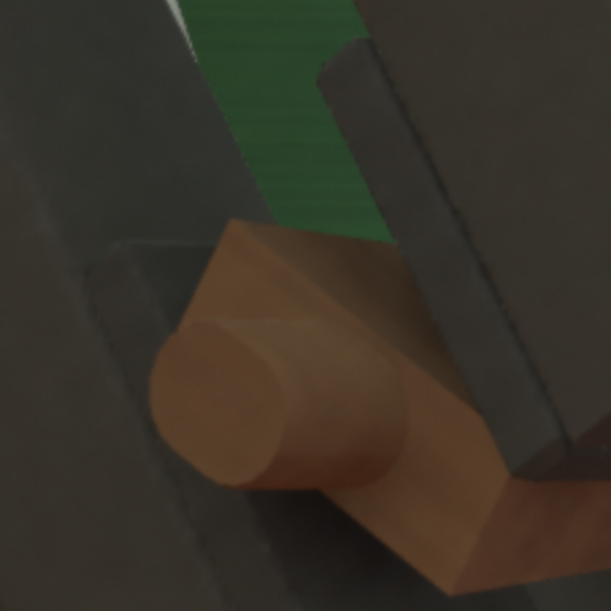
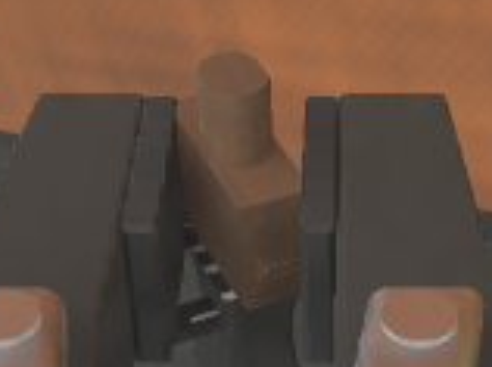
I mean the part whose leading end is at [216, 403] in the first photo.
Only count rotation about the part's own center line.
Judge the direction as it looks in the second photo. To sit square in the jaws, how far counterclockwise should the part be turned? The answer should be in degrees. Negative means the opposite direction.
-26
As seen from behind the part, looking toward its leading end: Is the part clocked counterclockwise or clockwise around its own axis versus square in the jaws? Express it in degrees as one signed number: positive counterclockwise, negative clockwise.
-26
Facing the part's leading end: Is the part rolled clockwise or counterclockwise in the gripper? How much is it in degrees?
counterclockwise, 26°
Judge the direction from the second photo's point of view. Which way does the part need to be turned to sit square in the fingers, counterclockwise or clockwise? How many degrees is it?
clockwise, 26°
